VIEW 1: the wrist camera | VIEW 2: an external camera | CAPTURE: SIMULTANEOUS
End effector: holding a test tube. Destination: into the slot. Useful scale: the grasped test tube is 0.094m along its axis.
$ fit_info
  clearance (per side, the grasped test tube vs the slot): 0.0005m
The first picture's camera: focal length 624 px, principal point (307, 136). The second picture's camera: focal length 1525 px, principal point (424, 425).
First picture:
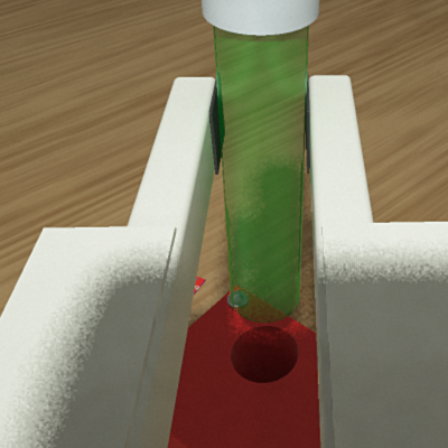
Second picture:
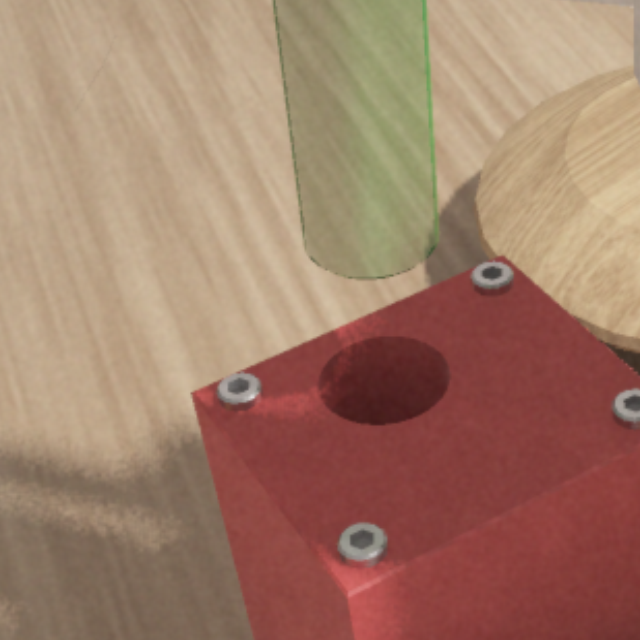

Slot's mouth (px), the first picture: (264, 353)
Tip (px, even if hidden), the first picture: (265, 296)
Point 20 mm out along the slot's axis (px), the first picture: (261, 305)
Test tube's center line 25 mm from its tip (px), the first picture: (264, 226)
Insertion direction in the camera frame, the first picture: [0.00, 0.83, 0.56]
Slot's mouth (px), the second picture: (384, 379)
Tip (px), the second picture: (372, 243)
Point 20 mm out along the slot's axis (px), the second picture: (369, 268)
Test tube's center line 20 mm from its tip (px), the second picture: (359, 111)
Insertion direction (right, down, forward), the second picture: [0.08, 0.72, 0.69]
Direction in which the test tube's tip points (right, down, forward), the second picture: [0.05, 0.74, 0.67]
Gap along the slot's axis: 23.5 mm
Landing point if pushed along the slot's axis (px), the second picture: (389, 374)
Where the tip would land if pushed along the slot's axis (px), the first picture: (268, 354)
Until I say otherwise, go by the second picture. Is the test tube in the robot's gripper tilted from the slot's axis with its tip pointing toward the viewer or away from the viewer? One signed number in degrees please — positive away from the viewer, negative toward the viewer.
-1
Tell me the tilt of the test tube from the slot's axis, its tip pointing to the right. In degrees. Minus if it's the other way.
-2
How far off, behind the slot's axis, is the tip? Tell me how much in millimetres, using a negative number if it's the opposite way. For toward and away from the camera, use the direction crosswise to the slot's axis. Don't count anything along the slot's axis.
0.9
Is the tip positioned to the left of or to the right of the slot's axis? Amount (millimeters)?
0.9 mm right
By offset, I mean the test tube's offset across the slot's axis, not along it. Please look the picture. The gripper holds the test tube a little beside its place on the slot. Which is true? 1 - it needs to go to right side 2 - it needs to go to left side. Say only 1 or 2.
2
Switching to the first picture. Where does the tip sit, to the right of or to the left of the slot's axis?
Right
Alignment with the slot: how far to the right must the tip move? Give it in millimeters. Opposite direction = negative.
-1.1
